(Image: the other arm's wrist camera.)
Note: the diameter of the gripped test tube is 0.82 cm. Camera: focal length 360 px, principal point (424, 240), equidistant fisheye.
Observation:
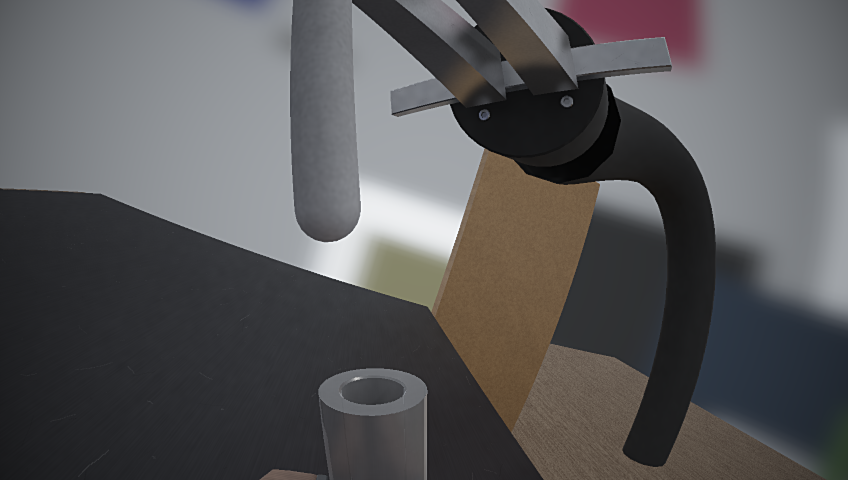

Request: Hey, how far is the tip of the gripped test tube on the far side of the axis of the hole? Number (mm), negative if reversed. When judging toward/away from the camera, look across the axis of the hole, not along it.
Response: -2.6
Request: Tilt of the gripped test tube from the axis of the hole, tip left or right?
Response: right
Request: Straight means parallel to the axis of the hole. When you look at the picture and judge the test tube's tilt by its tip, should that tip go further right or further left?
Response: The tip should go further left.
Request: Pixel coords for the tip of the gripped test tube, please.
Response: (330, 241)
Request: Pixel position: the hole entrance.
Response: (372, 388)
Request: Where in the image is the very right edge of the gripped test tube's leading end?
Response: (345, 240)
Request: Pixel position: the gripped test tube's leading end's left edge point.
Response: (315, 243)
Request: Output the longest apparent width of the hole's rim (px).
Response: 64
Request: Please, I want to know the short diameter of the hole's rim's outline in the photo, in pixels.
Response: 28
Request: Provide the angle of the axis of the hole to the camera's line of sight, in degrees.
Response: 64
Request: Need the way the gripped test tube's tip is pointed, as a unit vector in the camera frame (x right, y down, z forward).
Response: [0.08, 0.99, 0.07]
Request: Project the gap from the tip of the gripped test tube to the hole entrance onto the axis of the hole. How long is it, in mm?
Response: 21.0 mm
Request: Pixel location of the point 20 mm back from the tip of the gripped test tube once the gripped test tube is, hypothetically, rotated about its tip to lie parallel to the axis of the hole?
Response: (334, 85)
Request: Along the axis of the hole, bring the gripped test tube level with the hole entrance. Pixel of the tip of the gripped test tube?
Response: (338, 398)
